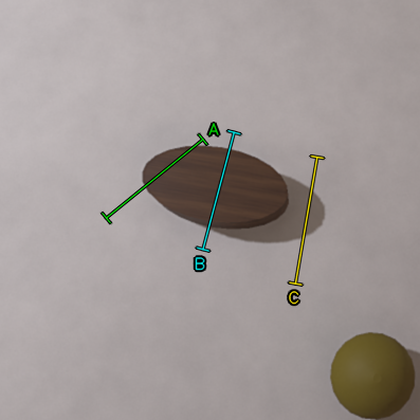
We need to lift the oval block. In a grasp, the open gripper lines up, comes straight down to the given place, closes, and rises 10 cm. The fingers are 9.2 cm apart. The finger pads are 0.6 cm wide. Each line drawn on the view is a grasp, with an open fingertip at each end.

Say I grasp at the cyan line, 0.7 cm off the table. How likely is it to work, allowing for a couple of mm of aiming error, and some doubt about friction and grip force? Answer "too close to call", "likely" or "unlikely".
likely
